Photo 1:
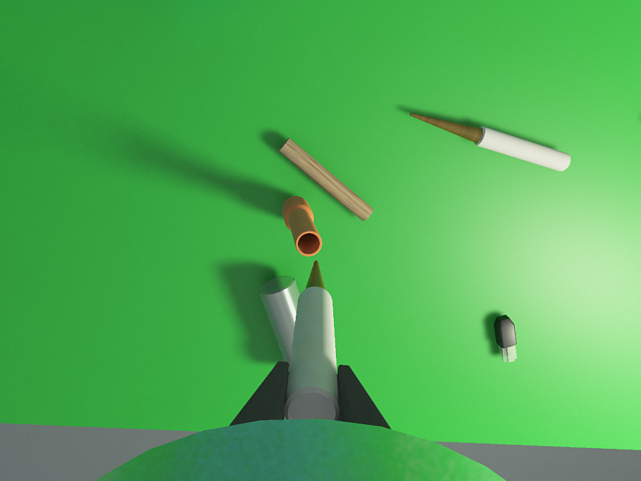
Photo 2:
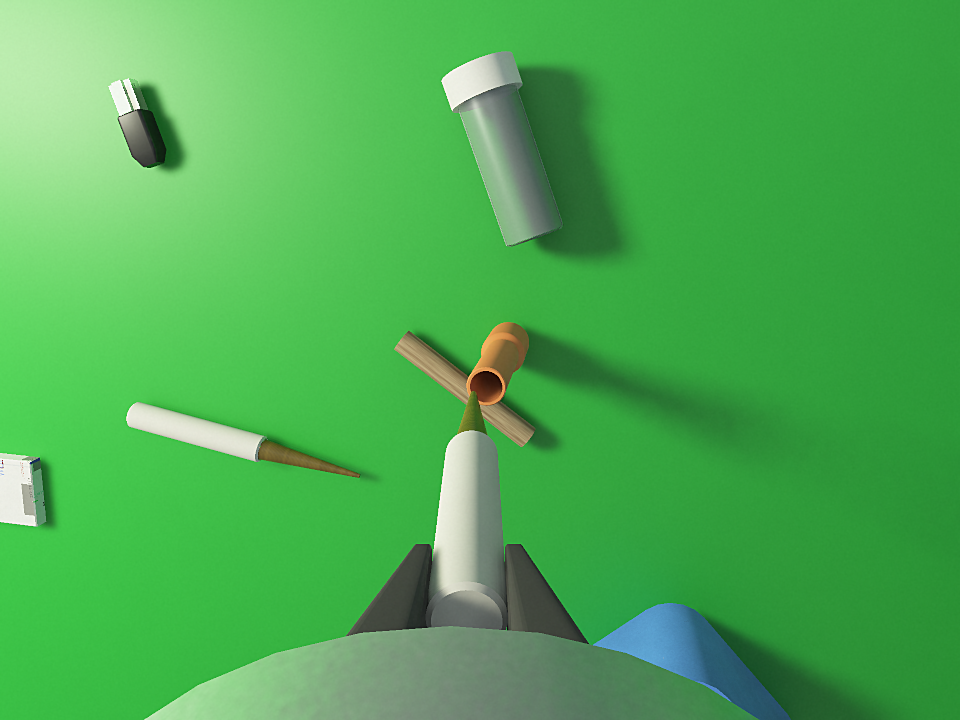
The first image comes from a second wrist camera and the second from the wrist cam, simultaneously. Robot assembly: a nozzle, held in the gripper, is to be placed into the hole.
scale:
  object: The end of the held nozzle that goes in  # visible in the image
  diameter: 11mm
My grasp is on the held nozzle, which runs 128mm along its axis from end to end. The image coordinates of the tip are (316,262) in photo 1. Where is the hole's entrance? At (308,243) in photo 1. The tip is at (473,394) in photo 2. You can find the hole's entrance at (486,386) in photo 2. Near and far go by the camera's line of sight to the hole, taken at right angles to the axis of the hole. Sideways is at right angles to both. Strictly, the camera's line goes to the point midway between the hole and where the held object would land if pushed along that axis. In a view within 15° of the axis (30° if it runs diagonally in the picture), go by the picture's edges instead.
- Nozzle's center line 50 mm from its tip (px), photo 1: (315,298)
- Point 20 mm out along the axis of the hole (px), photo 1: (313,255)
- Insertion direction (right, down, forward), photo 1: [-0.14, -0.29, 0.95]
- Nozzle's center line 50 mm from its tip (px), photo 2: (471,448)
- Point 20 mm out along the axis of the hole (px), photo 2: (478,401)
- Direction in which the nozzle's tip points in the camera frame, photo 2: [0.00, -0.25, 0.97]
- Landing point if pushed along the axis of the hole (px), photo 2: (482,378)
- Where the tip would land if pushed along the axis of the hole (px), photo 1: (311,249)

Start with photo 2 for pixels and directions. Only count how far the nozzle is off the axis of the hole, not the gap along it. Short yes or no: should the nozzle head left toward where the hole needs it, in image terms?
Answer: No

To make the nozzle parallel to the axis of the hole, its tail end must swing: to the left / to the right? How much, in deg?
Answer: Left, 8 degrees

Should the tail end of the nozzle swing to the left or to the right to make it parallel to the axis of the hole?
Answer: Left

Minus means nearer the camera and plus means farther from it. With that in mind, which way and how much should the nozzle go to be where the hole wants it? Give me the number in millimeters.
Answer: +2 mm

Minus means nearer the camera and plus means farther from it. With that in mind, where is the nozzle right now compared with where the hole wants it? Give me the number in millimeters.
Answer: -2 mm

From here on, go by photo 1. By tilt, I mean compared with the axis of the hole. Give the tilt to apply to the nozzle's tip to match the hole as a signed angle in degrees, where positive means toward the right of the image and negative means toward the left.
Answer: -7°

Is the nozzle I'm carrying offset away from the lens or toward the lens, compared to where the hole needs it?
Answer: It's offset away from the lens.

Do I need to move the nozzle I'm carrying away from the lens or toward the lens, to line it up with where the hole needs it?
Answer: I need to move it toward the lens.
